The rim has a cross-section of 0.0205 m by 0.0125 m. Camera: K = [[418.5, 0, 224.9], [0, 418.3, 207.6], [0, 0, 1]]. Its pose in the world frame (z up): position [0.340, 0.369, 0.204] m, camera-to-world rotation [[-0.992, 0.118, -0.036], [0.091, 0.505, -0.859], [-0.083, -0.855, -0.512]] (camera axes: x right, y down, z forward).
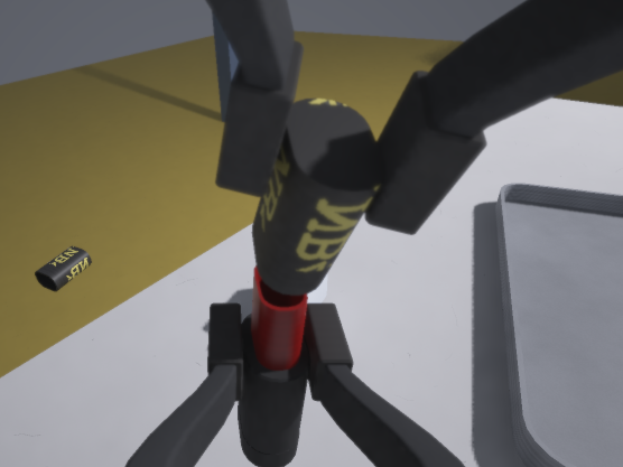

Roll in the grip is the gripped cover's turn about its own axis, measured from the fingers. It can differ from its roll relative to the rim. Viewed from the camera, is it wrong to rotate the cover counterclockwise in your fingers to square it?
Yes
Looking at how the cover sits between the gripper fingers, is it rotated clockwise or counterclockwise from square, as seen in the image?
Counterclockwise
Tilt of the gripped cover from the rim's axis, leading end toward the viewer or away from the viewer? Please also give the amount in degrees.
away, 17°
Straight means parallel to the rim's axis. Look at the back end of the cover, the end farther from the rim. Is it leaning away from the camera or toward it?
Toward it
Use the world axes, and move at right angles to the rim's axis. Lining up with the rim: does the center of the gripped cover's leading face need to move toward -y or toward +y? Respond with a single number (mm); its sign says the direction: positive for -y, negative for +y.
4.8
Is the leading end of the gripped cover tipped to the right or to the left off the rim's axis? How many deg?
left, 10°
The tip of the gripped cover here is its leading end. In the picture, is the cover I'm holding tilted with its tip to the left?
Yes
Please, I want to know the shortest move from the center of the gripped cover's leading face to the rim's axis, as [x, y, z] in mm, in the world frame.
[-0.3, -4.8, 0.1]
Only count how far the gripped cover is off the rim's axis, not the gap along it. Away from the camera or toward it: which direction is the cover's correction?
Away from the camera.
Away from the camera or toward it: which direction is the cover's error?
Toward the camera.
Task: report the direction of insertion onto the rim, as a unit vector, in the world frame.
[0.08, -0.02, -1.00]
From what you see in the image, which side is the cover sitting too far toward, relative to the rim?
The right
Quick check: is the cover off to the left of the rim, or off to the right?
It's off to the right.
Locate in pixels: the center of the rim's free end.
x=279, y=282
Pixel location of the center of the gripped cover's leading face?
x=286, y=250
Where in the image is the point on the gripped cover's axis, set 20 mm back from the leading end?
x=310, y=195
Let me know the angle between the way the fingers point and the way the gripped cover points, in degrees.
0°
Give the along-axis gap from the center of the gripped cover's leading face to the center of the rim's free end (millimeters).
14.5 mm
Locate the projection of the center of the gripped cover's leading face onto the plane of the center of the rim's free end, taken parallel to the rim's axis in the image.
x=282, y=295
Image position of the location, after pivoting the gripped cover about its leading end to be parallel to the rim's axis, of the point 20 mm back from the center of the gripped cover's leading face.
x=293, y=175
